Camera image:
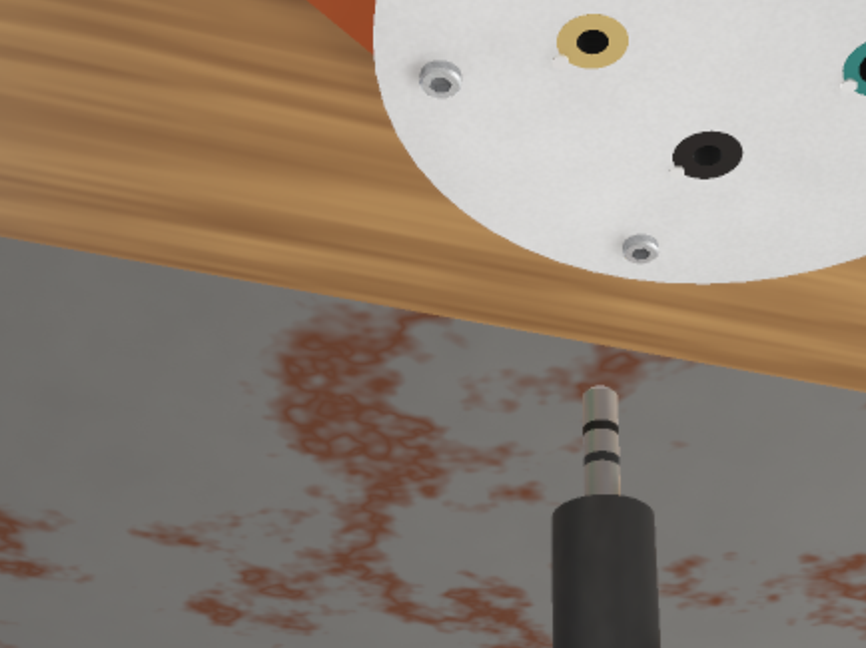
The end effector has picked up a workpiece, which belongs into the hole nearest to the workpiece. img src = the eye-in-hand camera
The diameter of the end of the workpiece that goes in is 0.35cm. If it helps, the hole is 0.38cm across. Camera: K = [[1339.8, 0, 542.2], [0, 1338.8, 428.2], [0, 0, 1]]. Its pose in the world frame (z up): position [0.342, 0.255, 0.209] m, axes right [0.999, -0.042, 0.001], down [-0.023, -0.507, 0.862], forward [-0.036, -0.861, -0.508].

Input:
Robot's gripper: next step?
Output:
Move the workpiece 2.8 mm closer to the camera. Then push it straight in.
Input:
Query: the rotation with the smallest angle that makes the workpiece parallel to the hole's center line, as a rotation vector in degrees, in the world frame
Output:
[0, 0, 0]
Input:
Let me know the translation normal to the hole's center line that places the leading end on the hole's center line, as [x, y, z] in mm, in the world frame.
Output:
[0.3, 2.8, 0.0]
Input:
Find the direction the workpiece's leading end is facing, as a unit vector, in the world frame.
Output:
[0.00, 0.00, -1.00]
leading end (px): [599, 392]
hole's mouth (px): [592, 41]
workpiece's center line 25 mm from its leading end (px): [606, 626]
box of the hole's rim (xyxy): [576, 29, 608, 54]
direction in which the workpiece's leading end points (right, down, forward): [0.00, -0.86, 0.51]
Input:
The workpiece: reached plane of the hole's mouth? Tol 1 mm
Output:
no
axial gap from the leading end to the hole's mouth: 46.0 mm
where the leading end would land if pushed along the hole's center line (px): [590, 59]
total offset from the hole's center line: 2.8 mm
